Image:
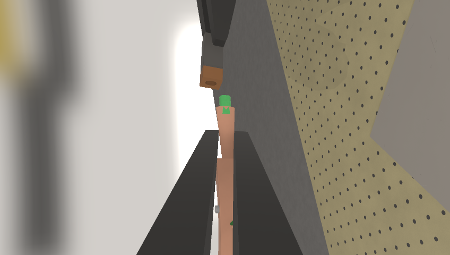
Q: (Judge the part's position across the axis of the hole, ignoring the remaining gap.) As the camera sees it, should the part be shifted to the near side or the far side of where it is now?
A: the far side
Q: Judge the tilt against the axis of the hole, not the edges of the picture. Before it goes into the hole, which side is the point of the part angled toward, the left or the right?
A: It's angled toward the left.
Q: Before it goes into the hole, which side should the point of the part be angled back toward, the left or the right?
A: It should be angled back toward the right.
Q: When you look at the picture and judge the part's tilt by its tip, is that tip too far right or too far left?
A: The tip is too far left.
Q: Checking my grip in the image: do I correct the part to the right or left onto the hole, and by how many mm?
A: Left, 5.4 mm
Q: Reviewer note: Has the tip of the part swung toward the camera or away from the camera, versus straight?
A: The tip has swung 6° toward the camera.
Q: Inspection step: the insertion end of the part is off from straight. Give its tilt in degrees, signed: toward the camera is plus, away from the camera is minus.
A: 6°
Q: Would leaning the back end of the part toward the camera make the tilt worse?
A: No
